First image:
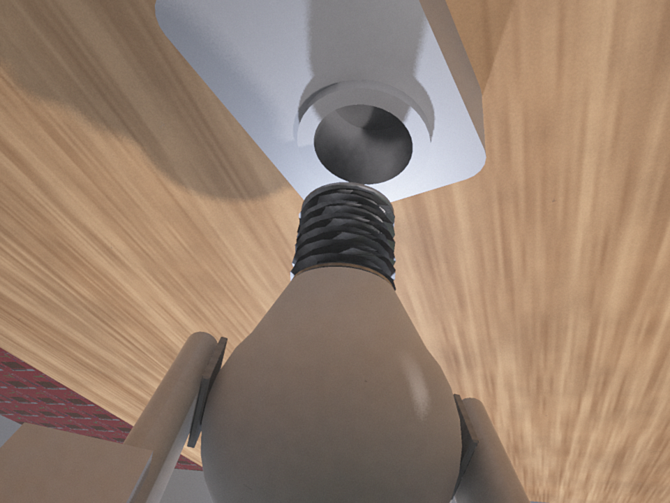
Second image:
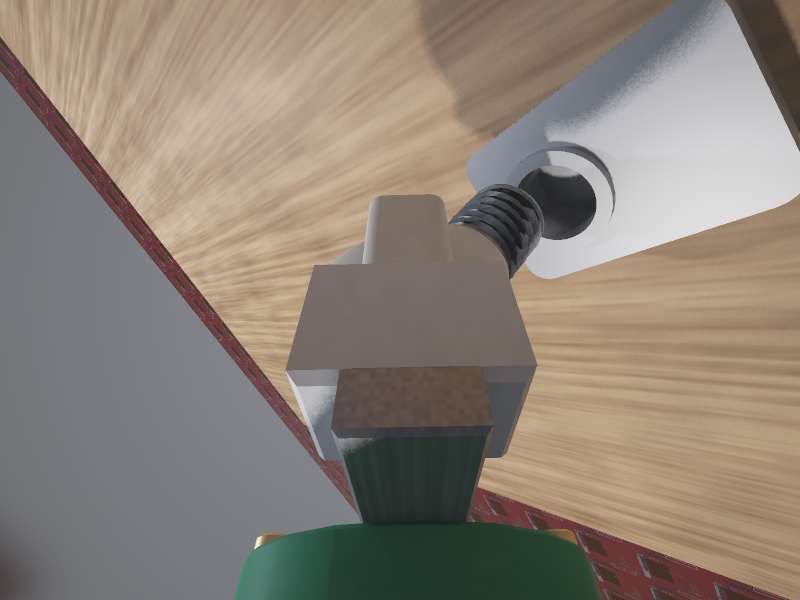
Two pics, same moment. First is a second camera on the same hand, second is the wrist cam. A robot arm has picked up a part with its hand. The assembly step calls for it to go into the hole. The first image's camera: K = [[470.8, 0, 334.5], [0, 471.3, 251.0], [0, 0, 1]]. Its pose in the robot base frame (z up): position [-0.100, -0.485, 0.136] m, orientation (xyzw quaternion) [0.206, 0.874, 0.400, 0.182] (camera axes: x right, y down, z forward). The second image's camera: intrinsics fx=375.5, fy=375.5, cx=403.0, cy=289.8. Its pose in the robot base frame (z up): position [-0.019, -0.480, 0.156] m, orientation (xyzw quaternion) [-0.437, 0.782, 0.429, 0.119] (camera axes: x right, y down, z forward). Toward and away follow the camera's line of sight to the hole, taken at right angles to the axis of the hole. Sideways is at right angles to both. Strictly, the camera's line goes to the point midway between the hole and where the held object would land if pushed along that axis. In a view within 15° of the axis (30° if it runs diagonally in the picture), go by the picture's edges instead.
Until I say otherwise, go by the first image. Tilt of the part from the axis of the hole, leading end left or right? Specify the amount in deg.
left, 4.9 deg
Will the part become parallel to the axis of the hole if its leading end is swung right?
yes
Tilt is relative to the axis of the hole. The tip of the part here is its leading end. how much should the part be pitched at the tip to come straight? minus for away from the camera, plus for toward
-3.3°
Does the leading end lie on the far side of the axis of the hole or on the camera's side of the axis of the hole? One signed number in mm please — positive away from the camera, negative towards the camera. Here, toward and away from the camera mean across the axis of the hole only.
9.9
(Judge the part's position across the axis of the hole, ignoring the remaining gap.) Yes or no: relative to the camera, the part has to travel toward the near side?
Yes
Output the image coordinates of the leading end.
(347, 212)
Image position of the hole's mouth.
(362, 147)
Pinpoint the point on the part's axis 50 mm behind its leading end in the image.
(333, 396)
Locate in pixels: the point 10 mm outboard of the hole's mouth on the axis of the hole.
(358, 172)
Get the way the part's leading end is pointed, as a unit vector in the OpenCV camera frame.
[0.07, -0.82, 0.57]
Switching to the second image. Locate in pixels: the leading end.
(507, 217)
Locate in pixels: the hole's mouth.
(553, 204)
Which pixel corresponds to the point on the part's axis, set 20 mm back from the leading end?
(477, 252)
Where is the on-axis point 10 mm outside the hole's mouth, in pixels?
(543, 218)
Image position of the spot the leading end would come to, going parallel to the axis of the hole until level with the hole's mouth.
(524, 198)
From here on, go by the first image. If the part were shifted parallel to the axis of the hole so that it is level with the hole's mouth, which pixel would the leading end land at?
(354, 173)
